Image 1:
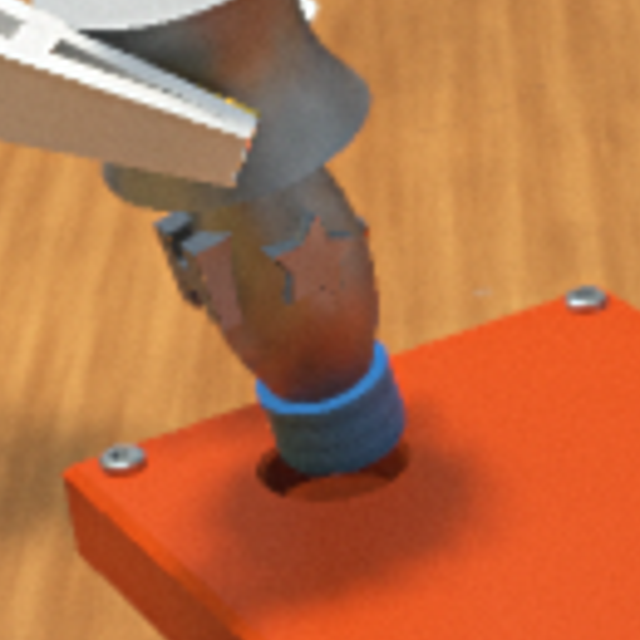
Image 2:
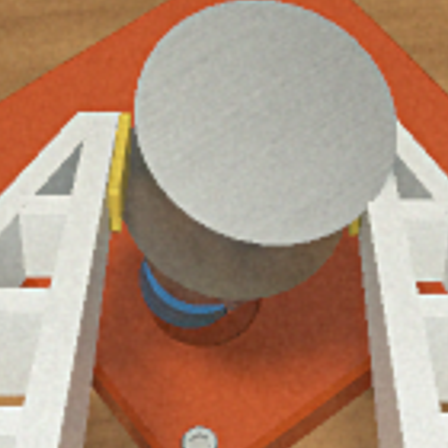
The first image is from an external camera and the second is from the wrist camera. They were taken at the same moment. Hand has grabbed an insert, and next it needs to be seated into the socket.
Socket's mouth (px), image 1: [333, 462]
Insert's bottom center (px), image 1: [344, 434]
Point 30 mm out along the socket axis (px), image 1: [300, 214]
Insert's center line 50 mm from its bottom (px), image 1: [205, 46]
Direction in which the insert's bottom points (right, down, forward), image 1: [0.23, 0.74, 0.64]
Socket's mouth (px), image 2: [203, 293]
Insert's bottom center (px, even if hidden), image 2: [188, 281]
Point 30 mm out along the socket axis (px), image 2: [200, 197]
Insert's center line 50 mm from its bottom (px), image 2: [250, 154]
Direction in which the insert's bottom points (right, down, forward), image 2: [-0.17, 0.39, 0.91]
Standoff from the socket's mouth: 2.2 mm
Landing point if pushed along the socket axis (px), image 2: [188, 287]
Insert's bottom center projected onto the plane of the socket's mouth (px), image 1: [346, 452]
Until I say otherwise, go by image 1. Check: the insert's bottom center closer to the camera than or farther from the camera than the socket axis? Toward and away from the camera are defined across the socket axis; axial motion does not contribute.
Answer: Farther
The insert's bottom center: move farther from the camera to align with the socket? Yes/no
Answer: No
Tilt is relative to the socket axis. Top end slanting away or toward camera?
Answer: toward
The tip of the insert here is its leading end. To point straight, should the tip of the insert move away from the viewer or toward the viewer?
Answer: toward
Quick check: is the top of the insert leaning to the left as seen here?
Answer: Yes.
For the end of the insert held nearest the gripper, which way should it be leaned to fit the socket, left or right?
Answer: right
